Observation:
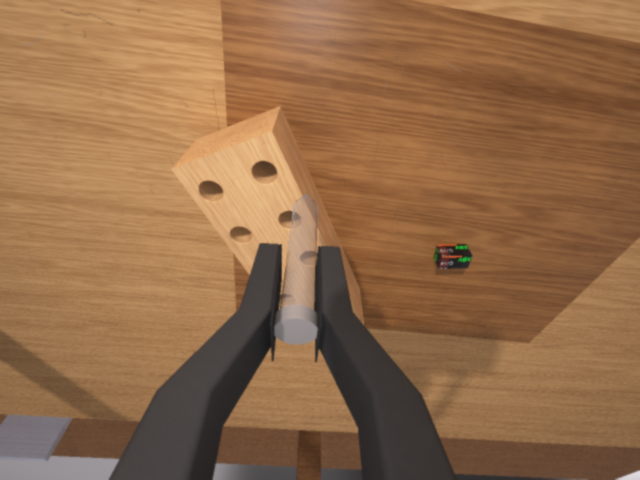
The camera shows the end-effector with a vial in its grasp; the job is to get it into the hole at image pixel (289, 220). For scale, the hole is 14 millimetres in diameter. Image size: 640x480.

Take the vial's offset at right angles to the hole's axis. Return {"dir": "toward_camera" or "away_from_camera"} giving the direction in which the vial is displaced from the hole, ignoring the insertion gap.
{"dir": "toward_camera"}

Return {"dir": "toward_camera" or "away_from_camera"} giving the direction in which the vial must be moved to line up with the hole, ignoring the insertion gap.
{"dir": "away_from_camera"}

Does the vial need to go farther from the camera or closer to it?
Farther from the camera, by 28.8 mm.

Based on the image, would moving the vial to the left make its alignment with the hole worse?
No

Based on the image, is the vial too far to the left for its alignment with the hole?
No
